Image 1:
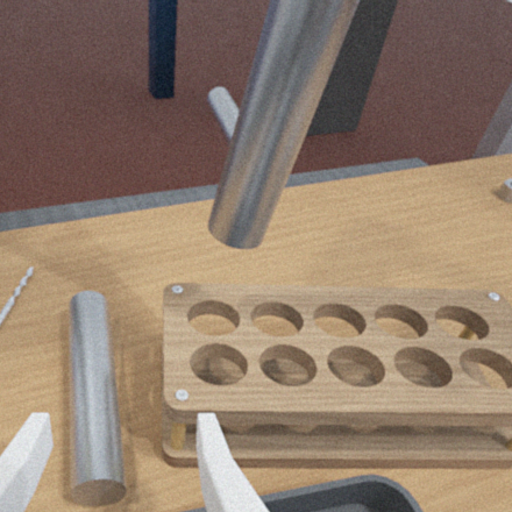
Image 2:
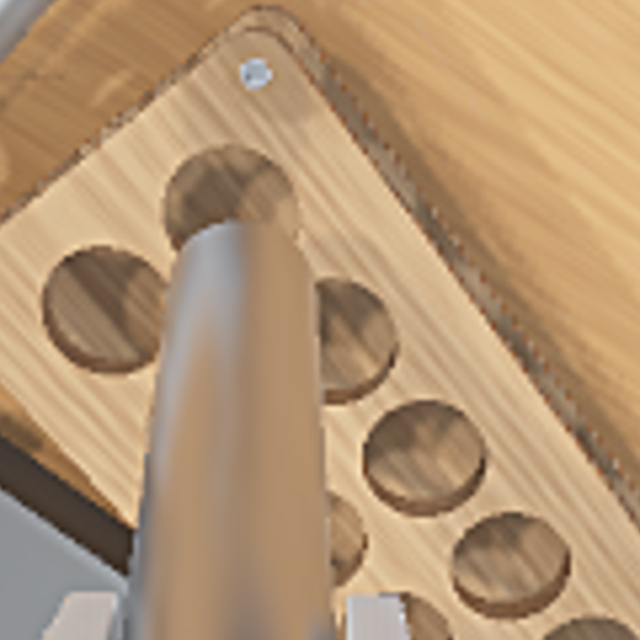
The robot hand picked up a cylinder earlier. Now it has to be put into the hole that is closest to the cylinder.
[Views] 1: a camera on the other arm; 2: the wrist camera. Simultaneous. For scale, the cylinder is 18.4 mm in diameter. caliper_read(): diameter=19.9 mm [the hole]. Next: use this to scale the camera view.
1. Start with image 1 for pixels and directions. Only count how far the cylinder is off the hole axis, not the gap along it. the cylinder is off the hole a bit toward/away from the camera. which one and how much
away, 2.8 mm

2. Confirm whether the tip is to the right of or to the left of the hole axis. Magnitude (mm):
Right, 3.0 mm

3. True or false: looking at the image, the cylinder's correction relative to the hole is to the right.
False

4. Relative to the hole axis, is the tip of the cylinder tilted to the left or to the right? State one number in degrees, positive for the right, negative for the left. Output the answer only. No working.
-9

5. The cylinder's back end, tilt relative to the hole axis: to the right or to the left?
Right

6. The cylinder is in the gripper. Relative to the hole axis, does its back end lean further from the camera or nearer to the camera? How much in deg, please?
Nearer, 1°
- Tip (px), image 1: (235, 231)
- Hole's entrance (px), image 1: (213, 317)
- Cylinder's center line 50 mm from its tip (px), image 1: (300, 39)
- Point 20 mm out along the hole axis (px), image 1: (220, 271)
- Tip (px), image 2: (242, 291)
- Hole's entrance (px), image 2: (231, 216)
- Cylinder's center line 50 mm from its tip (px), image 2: (234, 511)
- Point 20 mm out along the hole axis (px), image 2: (219, 252)
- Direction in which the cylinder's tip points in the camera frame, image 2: [-0.07, -0.60, 0.79]
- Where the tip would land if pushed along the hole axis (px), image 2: (258, 225)
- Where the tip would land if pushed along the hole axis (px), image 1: (222, 313)
